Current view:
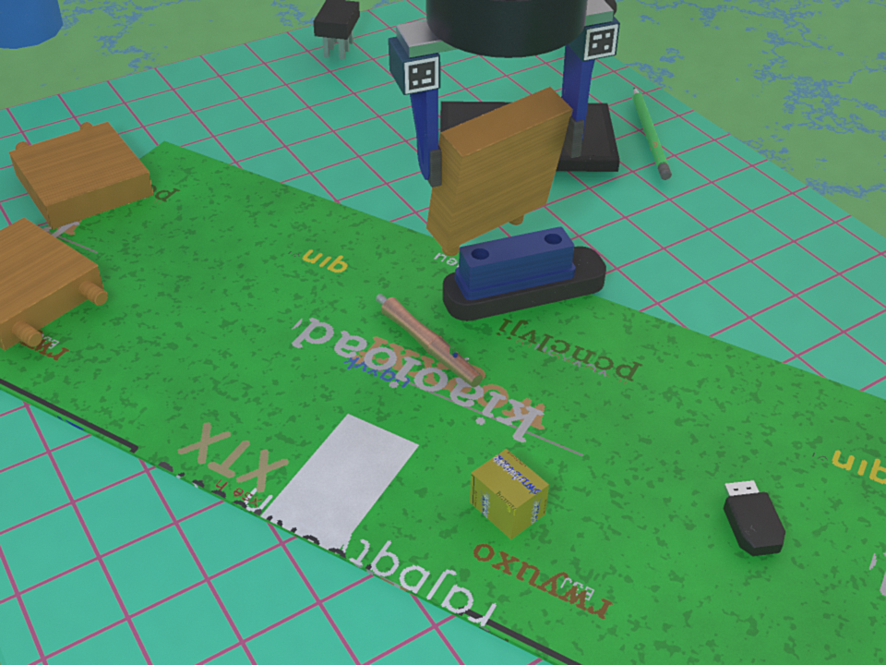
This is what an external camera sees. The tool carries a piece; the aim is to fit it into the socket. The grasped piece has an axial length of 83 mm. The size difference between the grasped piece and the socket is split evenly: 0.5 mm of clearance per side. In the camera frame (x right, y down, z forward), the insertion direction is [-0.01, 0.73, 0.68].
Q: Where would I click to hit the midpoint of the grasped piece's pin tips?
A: (483, 234)

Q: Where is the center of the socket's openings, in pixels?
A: (517, 246)

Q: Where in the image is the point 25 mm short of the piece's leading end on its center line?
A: (489, 203)

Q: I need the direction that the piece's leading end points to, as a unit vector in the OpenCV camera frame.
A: [-0.11, 0.57, 0.82]

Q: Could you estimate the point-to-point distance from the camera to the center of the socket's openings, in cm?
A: 58.2 cm

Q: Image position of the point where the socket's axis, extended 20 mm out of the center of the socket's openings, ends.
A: (519, 216)

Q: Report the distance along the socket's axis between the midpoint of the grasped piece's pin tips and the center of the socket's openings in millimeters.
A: 13.7 mm

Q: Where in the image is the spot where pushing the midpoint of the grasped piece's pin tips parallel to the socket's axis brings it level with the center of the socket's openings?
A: (482, 255)

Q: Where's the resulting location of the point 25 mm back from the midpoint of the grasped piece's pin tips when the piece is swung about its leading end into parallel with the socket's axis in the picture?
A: (484, 196)

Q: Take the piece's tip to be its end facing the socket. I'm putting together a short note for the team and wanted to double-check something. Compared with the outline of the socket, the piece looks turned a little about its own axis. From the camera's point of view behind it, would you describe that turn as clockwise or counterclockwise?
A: Counterclockwise

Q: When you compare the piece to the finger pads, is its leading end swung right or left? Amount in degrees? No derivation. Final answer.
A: Left, 3 deg

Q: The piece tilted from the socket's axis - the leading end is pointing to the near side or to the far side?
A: Far side

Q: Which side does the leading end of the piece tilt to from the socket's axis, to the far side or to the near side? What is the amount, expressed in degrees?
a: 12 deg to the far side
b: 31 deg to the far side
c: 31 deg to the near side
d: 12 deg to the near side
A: a

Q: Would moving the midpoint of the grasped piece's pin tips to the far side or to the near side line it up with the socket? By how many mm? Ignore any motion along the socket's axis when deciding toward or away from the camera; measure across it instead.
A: Far side, 9.2 mm

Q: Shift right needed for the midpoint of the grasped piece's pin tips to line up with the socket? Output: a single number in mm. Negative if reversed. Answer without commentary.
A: 18.5

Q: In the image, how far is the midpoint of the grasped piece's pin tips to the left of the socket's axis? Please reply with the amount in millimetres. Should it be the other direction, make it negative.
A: 18.5

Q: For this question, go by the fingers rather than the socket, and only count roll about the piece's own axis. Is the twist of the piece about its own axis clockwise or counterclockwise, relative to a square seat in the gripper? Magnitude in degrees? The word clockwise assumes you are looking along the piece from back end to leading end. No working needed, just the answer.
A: Counterclockwise, 16 deg

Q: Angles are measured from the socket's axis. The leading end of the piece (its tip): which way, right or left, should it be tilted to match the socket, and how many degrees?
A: Right, 6°

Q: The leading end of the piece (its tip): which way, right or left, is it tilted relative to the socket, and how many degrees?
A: Left, 6°
